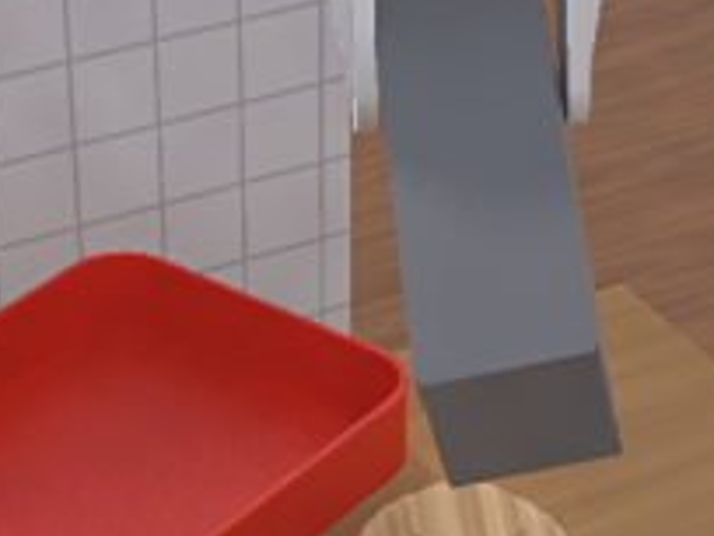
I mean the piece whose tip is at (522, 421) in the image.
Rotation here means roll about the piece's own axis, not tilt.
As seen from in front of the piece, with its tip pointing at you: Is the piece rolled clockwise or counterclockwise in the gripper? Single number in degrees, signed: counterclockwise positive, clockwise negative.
+14

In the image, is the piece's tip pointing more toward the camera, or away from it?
toward
